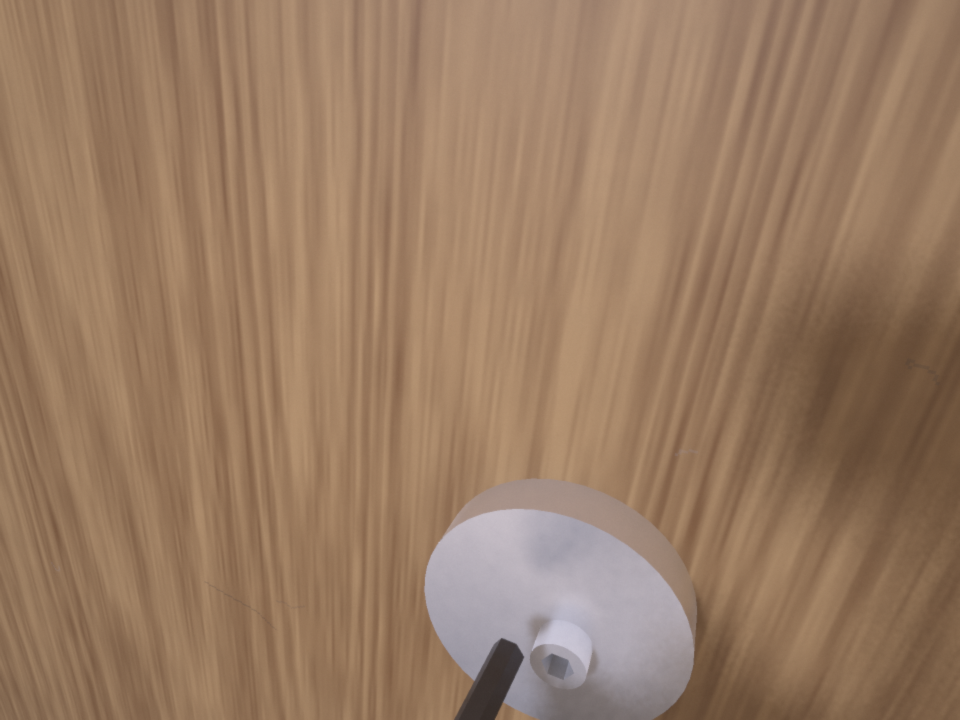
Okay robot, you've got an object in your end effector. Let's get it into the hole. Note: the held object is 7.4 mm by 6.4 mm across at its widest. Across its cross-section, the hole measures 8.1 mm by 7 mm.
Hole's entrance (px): (557, 666)
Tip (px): (509, 648)
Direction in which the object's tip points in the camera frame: [0.44, -0.45, 0.77]
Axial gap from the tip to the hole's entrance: 8.9 mm
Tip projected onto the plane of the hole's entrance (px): (521, 619)

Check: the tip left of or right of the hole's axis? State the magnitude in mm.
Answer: Left, 11.4 mm

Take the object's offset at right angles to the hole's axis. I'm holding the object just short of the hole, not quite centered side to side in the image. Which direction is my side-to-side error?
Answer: Leftward.

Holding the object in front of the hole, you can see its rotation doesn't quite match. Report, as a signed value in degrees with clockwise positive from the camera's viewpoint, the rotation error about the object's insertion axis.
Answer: -5 degrees

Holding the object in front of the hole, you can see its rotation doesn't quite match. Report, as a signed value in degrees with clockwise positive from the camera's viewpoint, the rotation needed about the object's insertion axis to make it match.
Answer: +5 degrees

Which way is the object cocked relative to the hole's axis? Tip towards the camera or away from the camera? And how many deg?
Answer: Towards, 7°

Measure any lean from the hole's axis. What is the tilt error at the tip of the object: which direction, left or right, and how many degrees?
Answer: Right, 4°

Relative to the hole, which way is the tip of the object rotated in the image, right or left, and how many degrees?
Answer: Right, 4 degrees

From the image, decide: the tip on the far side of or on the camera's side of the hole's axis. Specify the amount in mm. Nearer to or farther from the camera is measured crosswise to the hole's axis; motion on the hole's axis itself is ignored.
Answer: Camera's side, 9.3 mm

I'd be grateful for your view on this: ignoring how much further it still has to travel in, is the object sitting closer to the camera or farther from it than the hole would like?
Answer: closer
